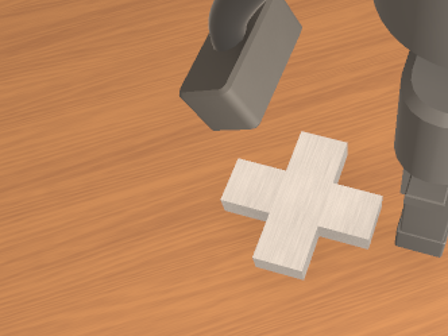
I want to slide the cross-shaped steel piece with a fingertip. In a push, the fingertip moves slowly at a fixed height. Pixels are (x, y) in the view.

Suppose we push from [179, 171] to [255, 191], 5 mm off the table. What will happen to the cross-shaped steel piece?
It slides along with almost no turn.
